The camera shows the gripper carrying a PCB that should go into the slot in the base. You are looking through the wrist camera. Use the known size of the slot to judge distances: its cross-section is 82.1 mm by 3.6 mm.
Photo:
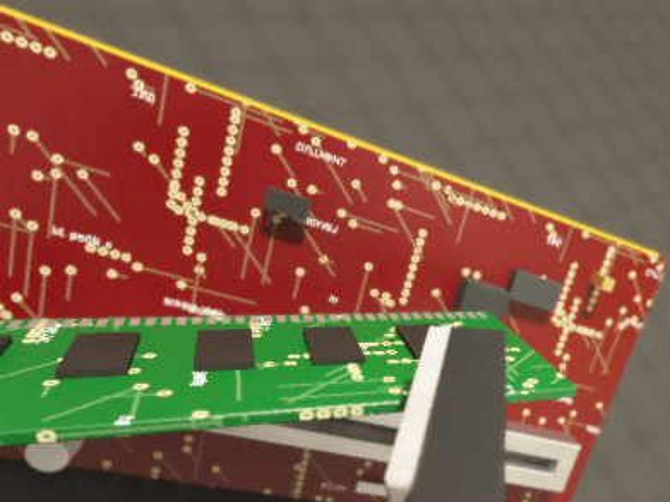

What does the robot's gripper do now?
Swing the PCB's back end 7° left, pivoting on its leading end. Turn it 15° clockwise, as seen from its back end. Move the PCB 20.5 mm right and 23.8 mm away from the camera. Then slide it straight in.
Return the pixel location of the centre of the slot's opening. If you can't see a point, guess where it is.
(373, 433)
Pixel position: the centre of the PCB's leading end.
(254, 319)
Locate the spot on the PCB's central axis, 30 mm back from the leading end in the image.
(262, 393)
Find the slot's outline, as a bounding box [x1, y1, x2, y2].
[131, 378, 558, 474]
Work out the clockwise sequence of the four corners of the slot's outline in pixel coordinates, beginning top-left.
(134, 378), (558, 460), (552, 474), (131, 397)
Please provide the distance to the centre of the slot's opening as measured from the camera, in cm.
12.8 cm
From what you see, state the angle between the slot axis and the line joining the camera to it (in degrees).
25°
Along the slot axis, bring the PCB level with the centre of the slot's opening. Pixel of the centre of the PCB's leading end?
(259, 307)
